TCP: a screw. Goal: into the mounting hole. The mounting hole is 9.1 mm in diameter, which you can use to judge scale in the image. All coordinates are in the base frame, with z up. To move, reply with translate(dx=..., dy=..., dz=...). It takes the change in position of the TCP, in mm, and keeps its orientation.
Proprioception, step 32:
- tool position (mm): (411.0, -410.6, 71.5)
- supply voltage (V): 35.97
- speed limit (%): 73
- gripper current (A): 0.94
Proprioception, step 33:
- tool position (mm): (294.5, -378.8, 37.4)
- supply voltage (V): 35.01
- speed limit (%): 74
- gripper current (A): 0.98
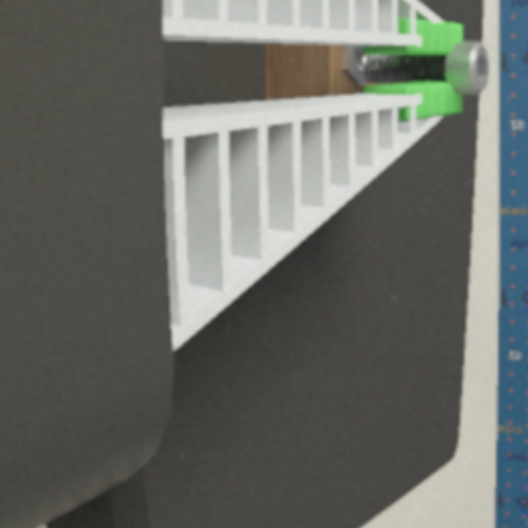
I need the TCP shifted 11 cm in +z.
translate(dx=0.0, dy=0.0, dz=110.0)
